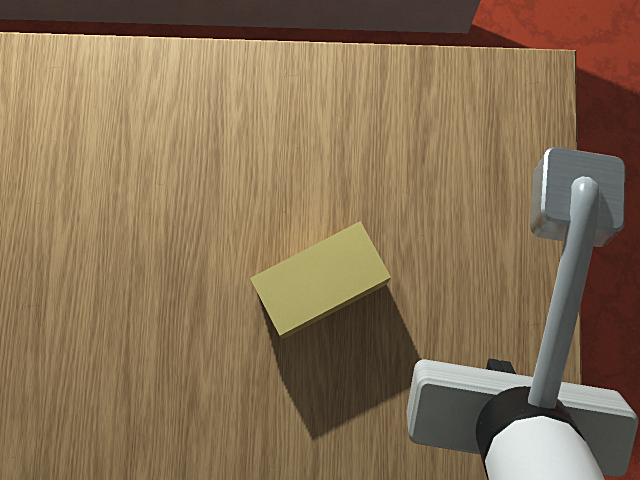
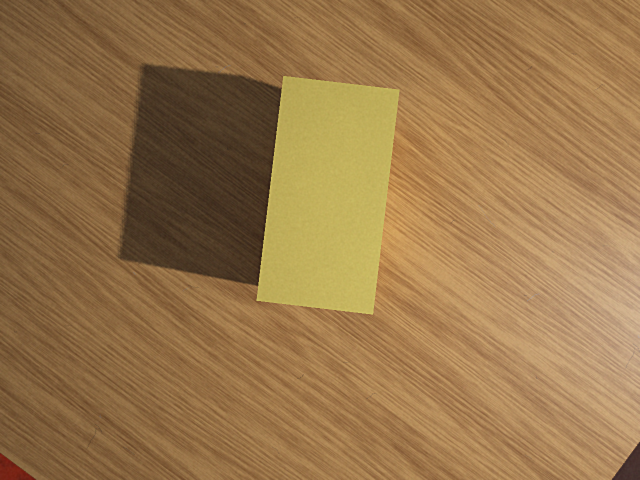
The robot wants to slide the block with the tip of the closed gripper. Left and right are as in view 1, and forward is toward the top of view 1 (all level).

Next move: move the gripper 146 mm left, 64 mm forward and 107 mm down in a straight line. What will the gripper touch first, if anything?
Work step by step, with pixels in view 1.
Path of the gripper's tip: [497, 369] to [286, 292]
Height above the table: 109 mm to 3 mm
After 130 mm, a finger hits the block at [338, 304].
Answer: The block
